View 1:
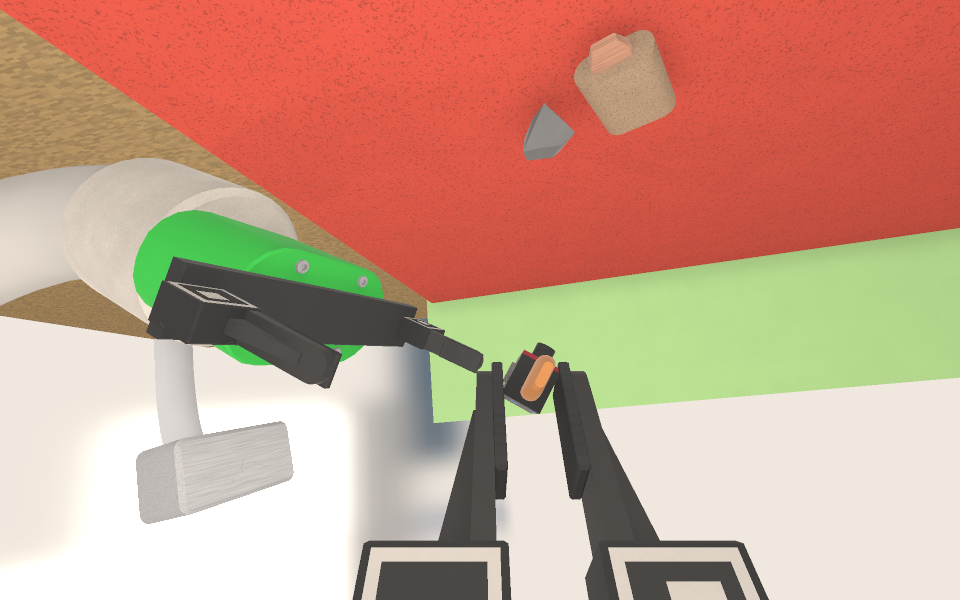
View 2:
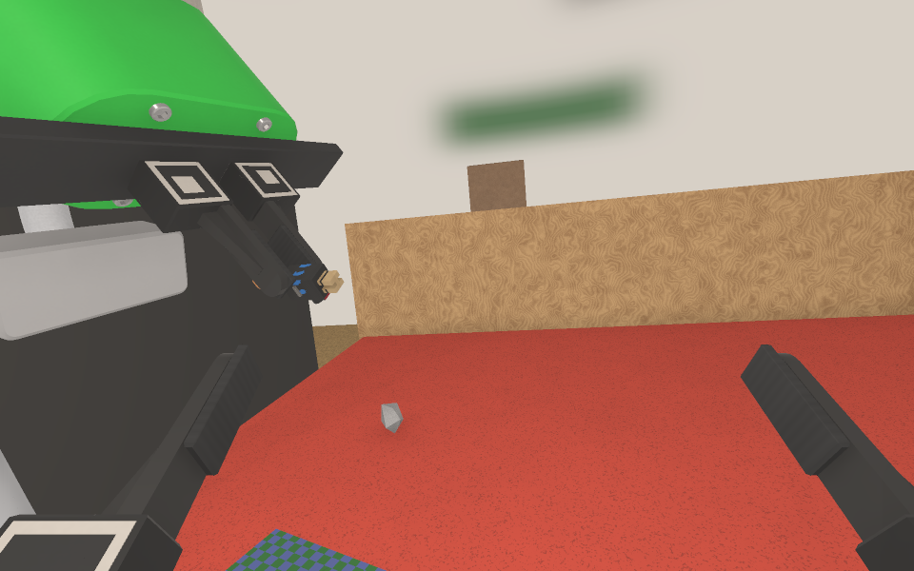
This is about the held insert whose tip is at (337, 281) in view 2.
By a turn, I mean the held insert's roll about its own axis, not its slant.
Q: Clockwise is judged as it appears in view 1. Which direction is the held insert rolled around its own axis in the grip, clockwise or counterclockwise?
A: Clockwise

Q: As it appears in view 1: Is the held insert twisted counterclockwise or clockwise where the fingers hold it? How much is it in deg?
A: Clockwise, 29 degrees

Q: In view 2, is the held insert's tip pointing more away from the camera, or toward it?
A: Toward

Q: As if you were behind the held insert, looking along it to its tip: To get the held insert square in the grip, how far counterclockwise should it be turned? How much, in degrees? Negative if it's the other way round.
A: 29
